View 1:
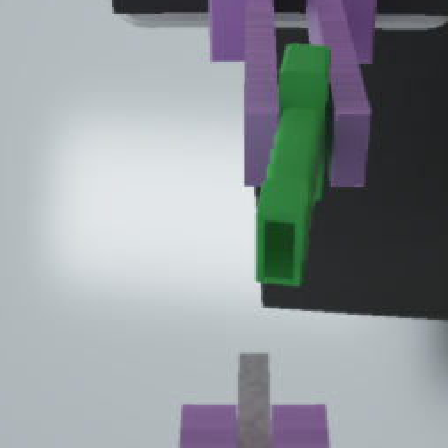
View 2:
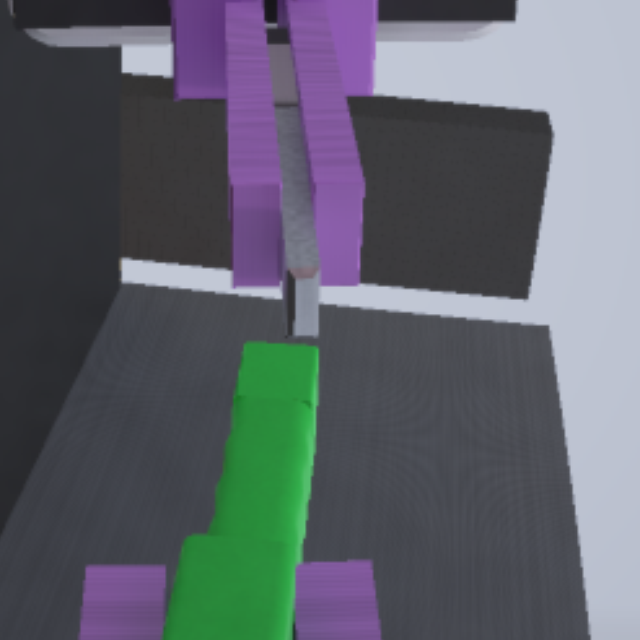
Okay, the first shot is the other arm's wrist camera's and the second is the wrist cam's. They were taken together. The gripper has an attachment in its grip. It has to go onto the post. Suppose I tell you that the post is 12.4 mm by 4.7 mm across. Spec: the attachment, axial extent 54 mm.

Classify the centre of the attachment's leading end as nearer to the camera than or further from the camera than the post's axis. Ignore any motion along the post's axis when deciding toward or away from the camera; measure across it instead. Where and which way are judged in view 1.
Nearer
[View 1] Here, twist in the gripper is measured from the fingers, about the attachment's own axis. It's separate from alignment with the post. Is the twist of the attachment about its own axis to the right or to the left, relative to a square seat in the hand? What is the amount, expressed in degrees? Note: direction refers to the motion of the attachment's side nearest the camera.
0°
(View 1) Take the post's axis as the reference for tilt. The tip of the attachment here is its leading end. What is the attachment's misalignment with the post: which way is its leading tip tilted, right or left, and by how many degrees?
Left, 8 degrees
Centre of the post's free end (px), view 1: (254, 374)
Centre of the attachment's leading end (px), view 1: (279, 251)
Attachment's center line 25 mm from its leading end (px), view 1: (293, 176)
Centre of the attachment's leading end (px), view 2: (280, 396)
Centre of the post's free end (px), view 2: (303, 307)
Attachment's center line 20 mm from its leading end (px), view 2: (262, 510)
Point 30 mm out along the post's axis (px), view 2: (318, 451)
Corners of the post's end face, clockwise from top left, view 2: (295, 279), (312, 278), (310, 335), (294, 336)
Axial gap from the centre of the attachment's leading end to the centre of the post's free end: 26 mm
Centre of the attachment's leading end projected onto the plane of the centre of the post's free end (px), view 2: (271, 276)
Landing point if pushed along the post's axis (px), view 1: (283, 350)
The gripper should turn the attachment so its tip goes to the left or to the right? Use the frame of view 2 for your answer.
So the tip goes to the left.
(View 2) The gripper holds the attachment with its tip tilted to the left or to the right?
The tip is tilted to the right.
